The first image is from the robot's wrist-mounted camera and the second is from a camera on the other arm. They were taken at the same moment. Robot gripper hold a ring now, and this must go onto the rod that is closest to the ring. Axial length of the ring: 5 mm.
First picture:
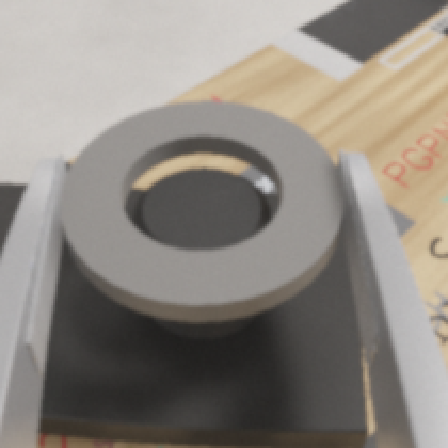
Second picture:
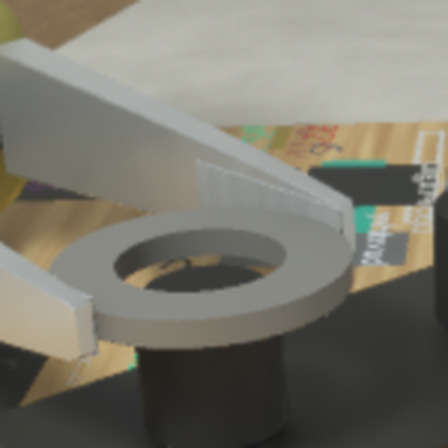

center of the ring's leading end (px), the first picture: (202, 208)
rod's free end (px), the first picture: (201, 207)
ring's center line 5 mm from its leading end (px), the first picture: (201, 189)
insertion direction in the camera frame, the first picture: [0.01, 0.75, 0.66]
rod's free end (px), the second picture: (205, 289)
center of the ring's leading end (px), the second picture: (202, 286)
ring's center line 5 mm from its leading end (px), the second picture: (200, 259)
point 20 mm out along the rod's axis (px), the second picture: (195, 176)
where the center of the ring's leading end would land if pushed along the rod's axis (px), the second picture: (202, 288)
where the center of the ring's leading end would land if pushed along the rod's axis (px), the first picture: (202, 209)
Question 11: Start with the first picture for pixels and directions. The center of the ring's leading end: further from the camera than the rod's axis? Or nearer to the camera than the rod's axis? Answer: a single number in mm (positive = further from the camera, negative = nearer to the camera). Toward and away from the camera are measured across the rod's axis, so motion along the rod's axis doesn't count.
-1
